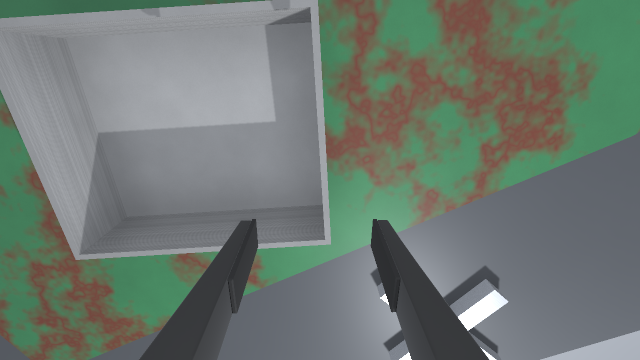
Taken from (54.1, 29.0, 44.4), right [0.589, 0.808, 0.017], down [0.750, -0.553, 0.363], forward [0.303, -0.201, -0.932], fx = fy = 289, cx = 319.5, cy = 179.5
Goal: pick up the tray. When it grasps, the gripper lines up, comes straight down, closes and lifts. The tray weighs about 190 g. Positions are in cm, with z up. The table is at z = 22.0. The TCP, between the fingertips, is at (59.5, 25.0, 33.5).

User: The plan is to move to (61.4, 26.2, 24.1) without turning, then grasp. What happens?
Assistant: It's held firmly, and lifts cleanly.

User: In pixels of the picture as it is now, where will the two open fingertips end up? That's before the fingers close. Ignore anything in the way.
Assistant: (309, 174) and (375, 174)
